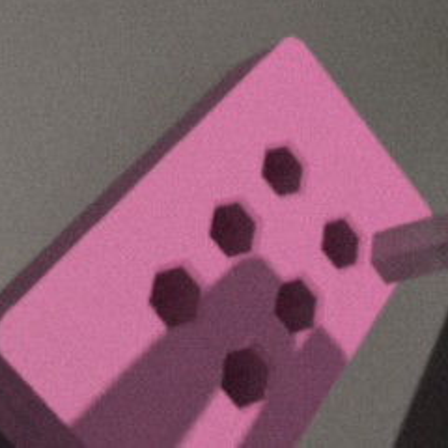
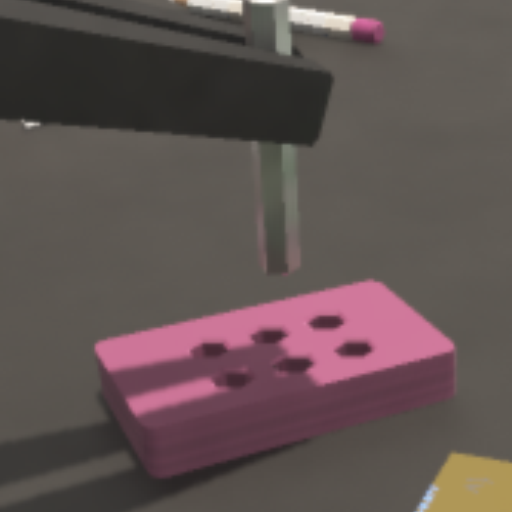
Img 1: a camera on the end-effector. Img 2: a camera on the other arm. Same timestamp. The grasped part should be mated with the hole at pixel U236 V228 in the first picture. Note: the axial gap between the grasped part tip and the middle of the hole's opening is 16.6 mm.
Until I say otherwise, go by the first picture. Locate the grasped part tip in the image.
[386, 256]
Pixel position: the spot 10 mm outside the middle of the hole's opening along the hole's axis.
[293, 204]
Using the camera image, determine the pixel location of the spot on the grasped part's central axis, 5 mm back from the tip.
[420, 247]
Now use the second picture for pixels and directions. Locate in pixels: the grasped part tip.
[280, 267]
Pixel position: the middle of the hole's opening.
[268, 333]
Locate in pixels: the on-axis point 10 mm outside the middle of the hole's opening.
[263, 282]
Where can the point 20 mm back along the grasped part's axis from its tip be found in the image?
[273, 152]
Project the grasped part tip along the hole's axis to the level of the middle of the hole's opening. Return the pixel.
[288, 356]
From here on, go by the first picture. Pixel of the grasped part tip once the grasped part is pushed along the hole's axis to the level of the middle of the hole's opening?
[287, 292]
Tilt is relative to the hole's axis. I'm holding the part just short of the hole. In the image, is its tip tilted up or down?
Up
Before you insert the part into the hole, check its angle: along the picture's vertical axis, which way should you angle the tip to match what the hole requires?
Down
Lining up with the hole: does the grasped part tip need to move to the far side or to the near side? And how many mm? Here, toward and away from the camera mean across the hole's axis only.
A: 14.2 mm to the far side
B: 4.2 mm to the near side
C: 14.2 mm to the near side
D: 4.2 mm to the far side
B
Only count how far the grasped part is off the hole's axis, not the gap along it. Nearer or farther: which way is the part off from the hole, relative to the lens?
Farther
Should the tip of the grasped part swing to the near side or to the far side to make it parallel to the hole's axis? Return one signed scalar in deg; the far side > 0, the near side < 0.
2
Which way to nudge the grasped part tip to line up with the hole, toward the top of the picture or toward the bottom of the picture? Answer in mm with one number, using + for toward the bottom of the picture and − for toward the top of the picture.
-9.2
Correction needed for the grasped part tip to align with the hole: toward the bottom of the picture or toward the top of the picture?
up
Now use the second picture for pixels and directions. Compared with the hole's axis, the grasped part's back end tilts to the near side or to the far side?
near side
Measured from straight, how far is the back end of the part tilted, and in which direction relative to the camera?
4°, toward the camera
